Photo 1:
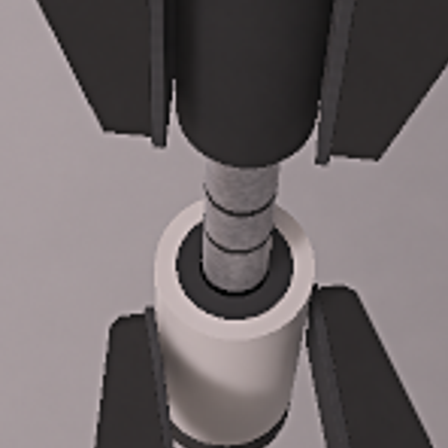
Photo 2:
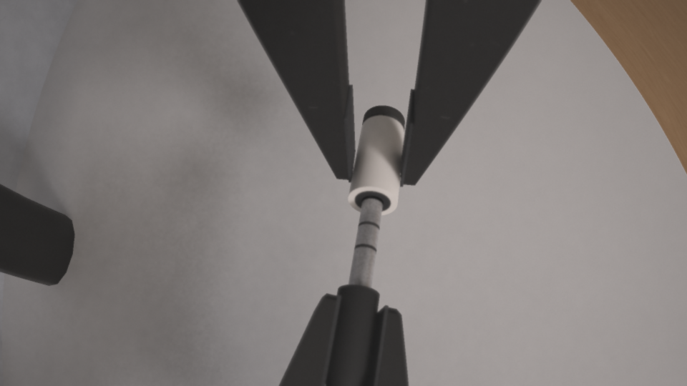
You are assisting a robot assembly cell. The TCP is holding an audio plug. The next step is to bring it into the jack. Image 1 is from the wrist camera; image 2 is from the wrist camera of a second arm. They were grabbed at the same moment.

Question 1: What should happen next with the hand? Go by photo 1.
It's lined up and straight, so push it straight in.
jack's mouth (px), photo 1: (234, 265)
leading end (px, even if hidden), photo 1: (234, 265)
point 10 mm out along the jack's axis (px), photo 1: (238, 218)
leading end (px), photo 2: (372, 202)
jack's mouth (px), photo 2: (372, 201)
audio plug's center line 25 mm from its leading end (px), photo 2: (361, 276)
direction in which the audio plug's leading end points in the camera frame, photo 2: [0.16, -0.80, 0.58]
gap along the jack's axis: 0.0 cm
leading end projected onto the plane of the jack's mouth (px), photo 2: (372, 201)
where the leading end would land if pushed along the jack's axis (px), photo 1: (234, 265)

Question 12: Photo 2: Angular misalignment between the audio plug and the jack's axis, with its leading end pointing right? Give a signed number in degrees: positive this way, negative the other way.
0

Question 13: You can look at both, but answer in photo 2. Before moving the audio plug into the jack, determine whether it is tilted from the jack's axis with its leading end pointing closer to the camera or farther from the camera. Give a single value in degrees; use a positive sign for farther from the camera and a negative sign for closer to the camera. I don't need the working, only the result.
0

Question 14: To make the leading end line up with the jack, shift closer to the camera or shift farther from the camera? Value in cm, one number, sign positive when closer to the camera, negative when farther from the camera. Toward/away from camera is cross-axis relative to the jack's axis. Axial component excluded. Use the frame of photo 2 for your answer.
0.0
